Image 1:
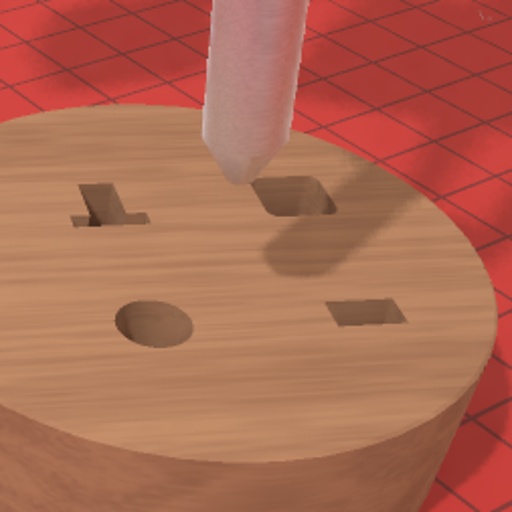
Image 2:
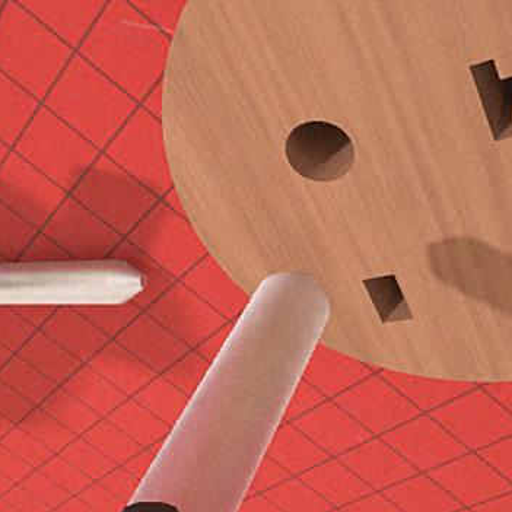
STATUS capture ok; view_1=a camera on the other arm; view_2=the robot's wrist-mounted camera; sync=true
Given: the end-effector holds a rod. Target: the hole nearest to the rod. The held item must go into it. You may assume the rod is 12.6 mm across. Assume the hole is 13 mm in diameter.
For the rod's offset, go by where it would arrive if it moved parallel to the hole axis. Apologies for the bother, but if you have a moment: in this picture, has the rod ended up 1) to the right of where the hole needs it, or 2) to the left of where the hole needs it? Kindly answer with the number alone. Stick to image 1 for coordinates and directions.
1
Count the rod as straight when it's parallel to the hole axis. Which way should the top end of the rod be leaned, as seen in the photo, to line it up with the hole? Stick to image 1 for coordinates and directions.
Right
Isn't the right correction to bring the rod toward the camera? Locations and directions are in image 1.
Yes
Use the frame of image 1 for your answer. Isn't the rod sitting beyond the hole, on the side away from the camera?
Yes
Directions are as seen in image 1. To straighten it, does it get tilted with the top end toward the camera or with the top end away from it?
Top away
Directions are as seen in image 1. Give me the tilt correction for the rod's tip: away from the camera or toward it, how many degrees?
Toward the camera, 3°
